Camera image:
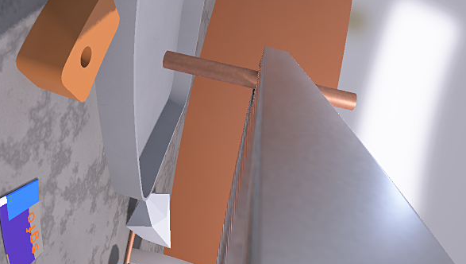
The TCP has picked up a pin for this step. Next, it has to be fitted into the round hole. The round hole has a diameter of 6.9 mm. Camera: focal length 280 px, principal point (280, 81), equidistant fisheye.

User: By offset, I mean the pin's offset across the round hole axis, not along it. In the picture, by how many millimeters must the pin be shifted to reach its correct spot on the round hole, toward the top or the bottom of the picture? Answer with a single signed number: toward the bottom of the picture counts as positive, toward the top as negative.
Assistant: +5.3 mm
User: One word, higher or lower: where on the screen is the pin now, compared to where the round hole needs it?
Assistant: higher
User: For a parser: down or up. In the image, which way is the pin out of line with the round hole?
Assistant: up
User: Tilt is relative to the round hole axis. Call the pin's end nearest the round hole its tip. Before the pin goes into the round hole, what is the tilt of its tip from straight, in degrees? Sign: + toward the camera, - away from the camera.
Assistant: -5°
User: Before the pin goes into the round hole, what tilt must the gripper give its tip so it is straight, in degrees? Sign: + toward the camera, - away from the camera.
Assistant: +5°
